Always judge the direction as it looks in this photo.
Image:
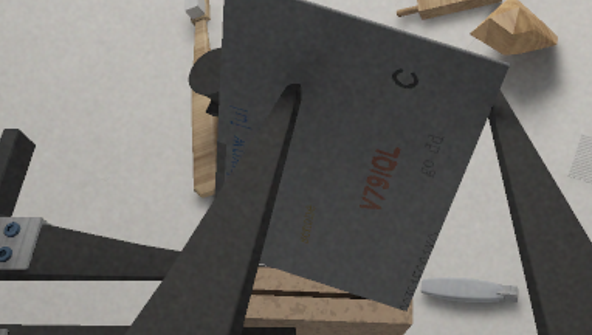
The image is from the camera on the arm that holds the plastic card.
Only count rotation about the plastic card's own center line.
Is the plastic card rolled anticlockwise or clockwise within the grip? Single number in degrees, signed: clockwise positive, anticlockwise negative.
13
